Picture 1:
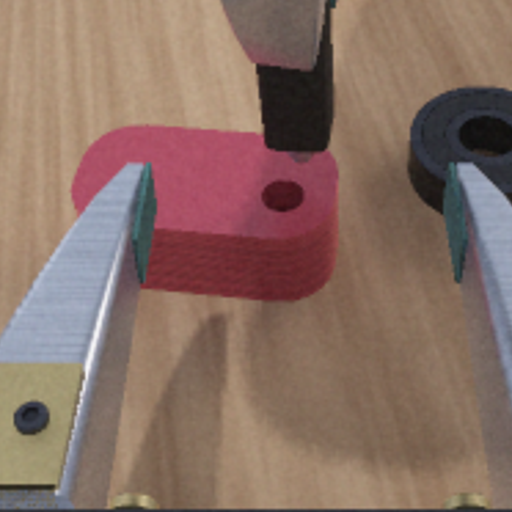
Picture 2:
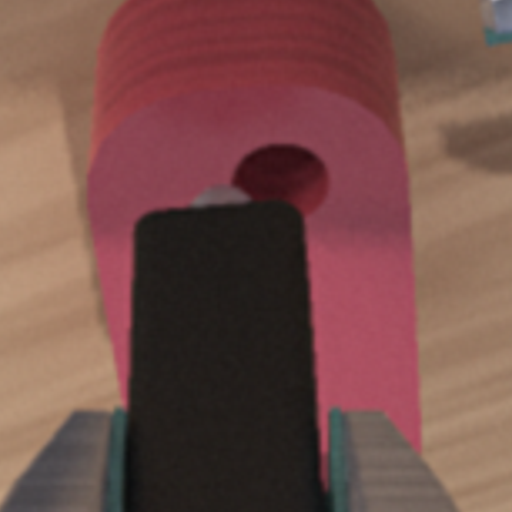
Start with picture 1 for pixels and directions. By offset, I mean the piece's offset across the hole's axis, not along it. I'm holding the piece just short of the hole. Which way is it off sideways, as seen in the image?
Right.
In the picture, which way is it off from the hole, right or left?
right
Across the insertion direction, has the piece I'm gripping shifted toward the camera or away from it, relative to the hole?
It has shifted away from the camera.
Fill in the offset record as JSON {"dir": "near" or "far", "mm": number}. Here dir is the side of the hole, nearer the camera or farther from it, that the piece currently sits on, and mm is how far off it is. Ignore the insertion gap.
{"dir": "far", "mm": 4.2}
